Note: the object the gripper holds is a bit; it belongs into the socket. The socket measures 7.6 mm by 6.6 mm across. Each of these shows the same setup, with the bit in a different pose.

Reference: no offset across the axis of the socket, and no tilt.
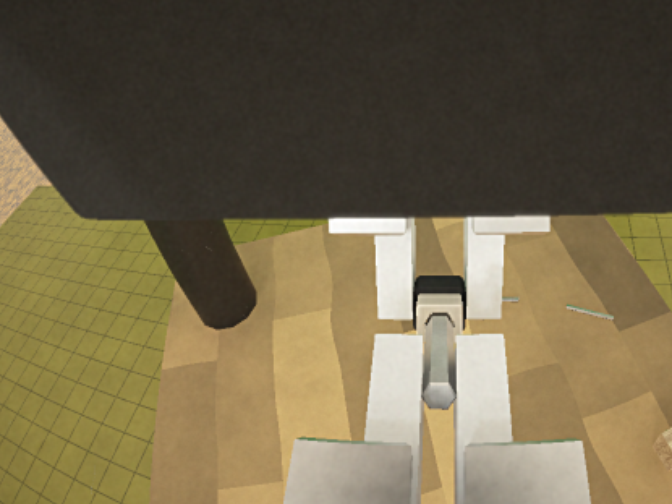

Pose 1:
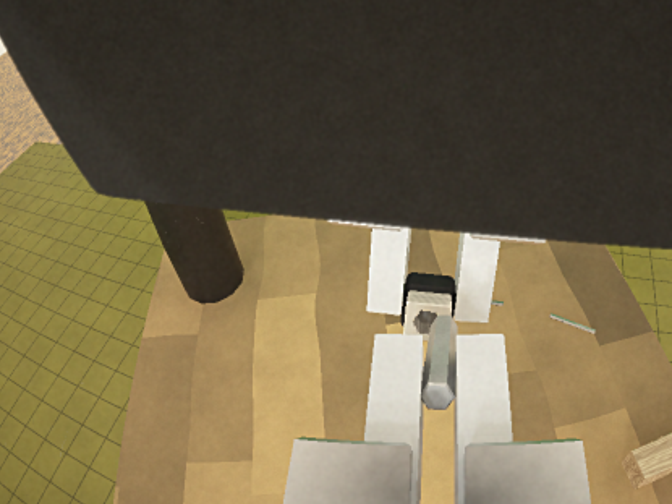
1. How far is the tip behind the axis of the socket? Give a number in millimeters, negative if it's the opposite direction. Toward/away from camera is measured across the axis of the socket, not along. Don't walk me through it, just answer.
-0.2
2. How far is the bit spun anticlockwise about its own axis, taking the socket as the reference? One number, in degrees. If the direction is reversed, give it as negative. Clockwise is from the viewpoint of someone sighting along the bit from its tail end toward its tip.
+5
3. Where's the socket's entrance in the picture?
[427, 323]
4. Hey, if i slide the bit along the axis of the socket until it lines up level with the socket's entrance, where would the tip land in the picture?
[444, 322]
